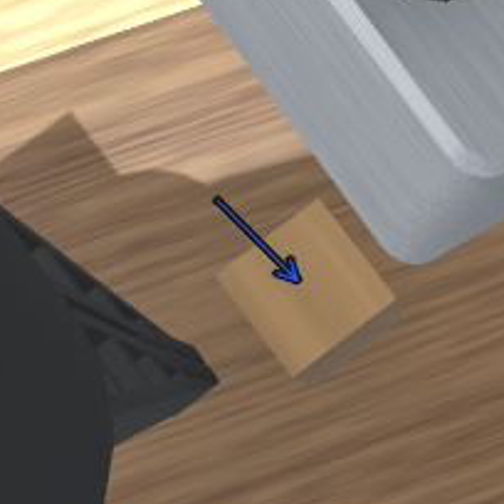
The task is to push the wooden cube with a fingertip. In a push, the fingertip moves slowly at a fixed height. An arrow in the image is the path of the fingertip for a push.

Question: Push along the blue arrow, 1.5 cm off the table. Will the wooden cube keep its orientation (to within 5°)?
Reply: Yes.
